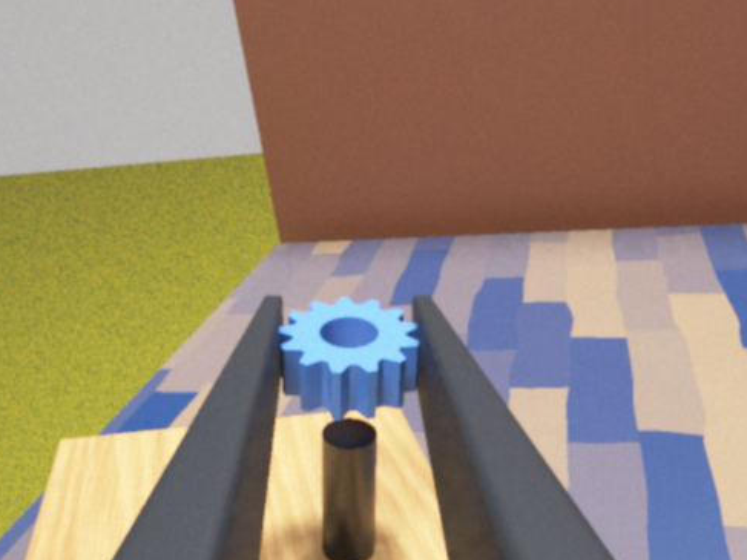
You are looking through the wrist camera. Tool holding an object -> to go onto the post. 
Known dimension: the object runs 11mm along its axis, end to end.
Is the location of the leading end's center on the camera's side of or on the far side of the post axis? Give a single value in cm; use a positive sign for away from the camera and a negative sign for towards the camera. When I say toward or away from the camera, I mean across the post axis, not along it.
0.39
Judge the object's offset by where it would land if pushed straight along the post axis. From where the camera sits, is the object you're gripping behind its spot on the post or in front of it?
Behind
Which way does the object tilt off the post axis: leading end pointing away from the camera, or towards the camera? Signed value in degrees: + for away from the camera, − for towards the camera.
6.0
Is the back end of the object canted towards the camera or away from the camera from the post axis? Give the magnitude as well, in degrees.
6.0 degrees towards
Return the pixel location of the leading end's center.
(348, 377)
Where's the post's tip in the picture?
(349, 432)
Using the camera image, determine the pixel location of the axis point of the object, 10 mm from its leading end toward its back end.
(348, 335)
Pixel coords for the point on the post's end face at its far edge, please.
(349, 417)
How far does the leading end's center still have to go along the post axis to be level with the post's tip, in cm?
1.08 cm
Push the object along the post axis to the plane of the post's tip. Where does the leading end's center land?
(348, 422)
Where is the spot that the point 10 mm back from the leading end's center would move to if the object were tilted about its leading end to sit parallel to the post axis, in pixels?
(348, 333)
